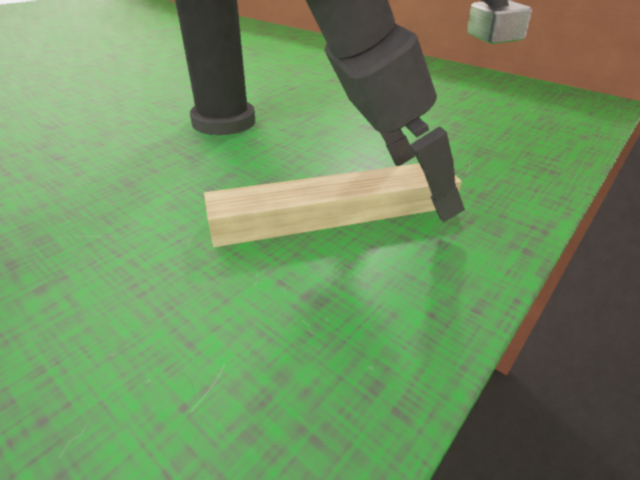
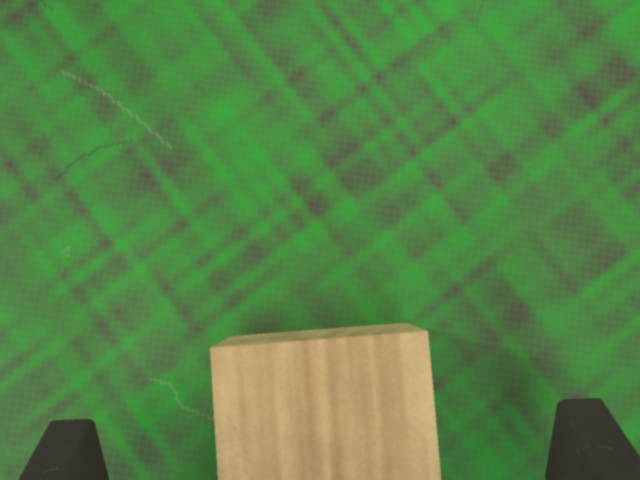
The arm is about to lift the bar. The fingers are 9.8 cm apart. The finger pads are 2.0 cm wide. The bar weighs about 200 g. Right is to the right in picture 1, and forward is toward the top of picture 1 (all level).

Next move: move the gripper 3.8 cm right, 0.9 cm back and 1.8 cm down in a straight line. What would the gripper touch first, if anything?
The table
